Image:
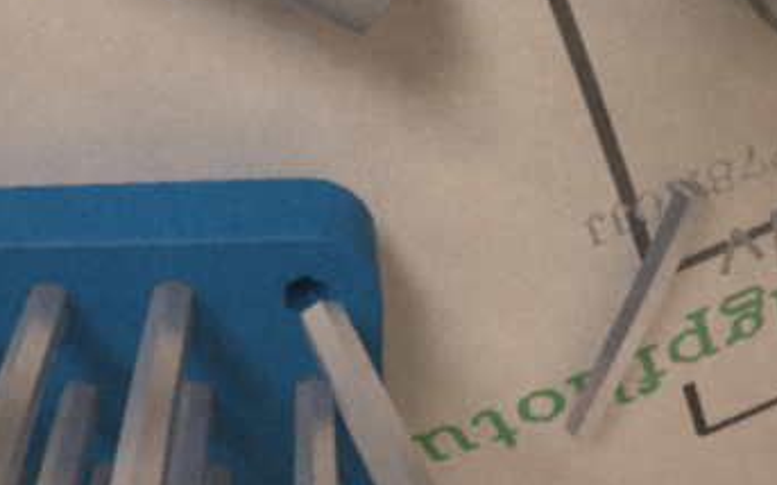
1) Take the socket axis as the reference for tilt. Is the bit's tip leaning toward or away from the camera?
It's leaning toward the camera.
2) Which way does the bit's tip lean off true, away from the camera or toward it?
Toward
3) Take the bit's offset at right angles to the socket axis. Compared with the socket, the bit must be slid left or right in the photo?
Left
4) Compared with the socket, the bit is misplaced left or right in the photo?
Right
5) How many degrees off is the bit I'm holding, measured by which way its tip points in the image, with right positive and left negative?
-20°
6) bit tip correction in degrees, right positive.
20
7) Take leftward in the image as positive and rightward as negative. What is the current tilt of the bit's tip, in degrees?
20°
